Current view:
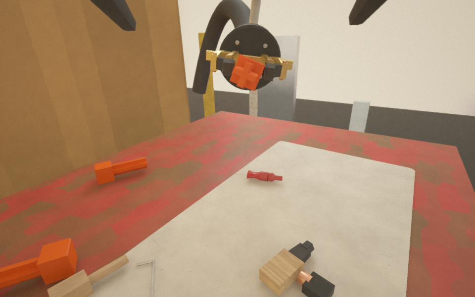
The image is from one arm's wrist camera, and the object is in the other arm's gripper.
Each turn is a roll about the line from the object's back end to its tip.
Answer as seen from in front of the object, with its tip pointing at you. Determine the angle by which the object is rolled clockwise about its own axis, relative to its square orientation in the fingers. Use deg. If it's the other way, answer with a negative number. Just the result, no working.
15
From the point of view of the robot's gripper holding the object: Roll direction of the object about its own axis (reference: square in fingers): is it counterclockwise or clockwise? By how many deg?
15° counterclockwise
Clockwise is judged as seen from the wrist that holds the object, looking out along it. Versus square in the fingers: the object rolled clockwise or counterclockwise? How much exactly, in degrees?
15° counterclockwise
